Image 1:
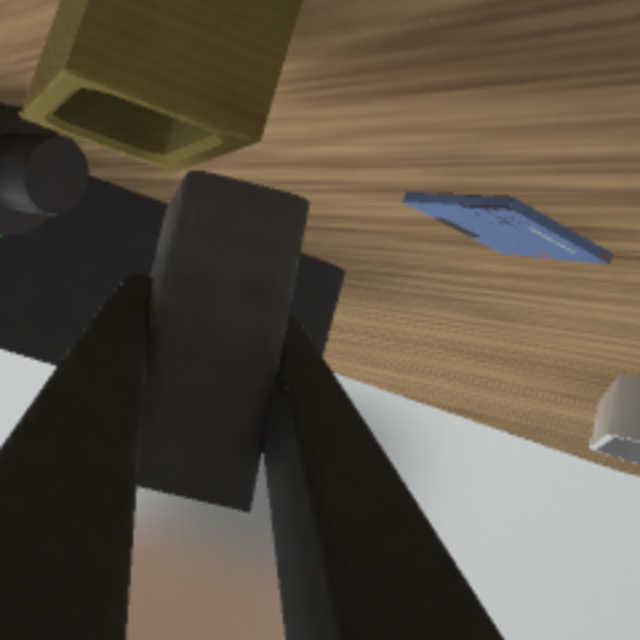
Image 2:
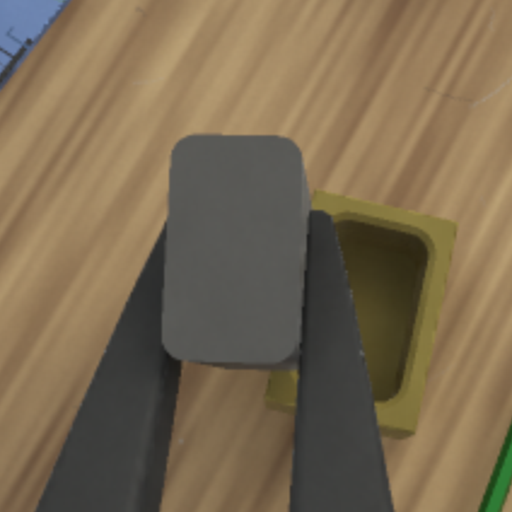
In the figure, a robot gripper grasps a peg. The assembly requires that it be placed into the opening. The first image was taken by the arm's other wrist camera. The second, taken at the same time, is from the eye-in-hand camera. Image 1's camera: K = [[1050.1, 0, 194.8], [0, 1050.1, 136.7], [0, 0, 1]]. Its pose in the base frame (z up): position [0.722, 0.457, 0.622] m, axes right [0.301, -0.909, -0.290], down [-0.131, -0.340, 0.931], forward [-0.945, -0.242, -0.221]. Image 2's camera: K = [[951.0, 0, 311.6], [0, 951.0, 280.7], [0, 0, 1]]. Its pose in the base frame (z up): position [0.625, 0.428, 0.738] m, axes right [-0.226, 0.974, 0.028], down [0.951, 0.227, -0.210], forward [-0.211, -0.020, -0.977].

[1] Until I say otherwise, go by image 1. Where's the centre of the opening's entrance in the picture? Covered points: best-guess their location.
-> (127, 129)
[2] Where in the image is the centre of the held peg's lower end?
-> (232, 207)
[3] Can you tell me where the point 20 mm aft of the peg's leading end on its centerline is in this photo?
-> (198, 365)
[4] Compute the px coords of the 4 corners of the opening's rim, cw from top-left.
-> (46, 122), (87, 87), (222, 138), (158, 163)
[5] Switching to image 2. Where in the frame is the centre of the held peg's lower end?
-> (261, 283)
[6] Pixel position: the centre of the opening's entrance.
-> (363, 308)
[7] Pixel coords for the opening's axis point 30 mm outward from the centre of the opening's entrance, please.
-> (383, 263)
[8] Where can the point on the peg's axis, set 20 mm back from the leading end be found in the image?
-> (246, 264)
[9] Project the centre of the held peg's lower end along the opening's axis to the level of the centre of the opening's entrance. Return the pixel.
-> (261, 289)
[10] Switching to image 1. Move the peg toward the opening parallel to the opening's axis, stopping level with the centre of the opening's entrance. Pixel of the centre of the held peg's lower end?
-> (243, 171)
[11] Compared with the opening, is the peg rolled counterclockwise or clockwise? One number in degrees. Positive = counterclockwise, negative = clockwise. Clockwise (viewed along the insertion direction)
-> 11
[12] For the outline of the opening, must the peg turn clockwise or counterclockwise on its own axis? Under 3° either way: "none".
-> clockwise
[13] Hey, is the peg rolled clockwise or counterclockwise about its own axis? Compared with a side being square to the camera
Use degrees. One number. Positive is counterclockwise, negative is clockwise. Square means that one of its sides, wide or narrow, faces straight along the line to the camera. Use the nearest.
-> -7
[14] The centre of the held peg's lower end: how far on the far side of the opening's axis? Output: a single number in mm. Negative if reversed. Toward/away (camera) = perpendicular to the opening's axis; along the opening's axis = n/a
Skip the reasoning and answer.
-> 3
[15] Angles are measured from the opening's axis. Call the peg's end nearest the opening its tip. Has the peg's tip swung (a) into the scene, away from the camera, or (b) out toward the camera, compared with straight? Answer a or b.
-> a
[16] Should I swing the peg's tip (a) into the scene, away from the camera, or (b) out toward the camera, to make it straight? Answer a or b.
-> b
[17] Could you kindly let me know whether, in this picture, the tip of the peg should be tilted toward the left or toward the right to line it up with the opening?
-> The tip should be tilted toward the right.
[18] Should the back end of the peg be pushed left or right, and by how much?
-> Left, 4°
